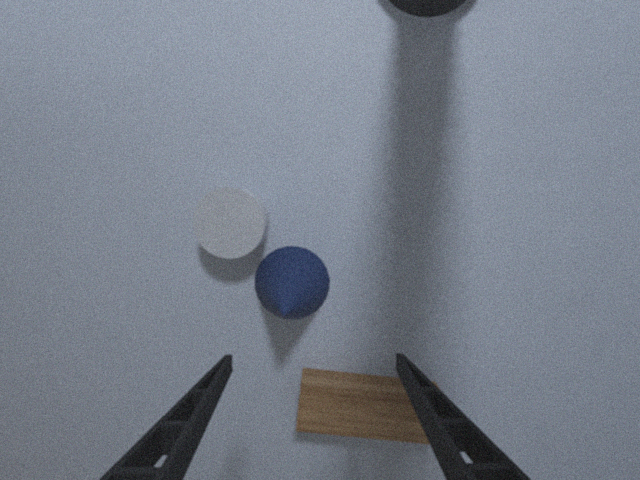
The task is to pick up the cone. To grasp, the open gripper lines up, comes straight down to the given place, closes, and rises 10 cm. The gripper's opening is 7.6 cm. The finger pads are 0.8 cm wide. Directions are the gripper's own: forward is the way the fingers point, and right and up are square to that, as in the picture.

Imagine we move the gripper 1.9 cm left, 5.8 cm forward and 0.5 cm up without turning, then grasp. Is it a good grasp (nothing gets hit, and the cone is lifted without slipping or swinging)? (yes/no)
yes

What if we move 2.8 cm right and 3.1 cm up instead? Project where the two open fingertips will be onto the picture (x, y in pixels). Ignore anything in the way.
[292, 297] and [459, 296]

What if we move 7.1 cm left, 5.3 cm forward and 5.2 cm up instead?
[133, 237] and [260, 237]
